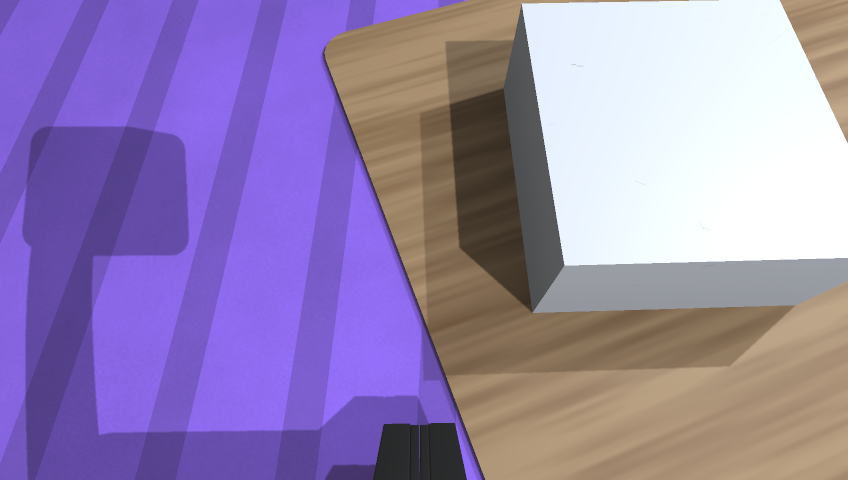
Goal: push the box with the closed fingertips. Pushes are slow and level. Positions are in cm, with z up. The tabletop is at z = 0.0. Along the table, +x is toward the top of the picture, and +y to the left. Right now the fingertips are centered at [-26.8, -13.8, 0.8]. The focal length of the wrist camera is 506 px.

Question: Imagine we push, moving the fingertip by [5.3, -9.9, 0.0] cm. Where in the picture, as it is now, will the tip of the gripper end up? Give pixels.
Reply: [784, 233]

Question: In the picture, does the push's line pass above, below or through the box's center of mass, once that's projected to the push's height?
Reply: Below it

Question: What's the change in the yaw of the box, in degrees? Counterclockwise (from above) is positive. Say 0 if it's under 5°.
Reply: 20

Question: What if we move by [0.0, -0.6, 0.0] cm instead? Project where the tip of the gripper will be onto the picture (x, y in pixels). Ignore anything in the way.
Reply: [445, 444]

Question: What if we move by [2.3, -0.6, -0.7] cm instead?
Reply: [443, 350]

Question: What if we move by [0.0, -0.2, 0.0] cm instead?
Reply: [427, 444]

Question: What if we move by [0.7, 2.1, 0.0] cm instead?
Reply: [328, 412]
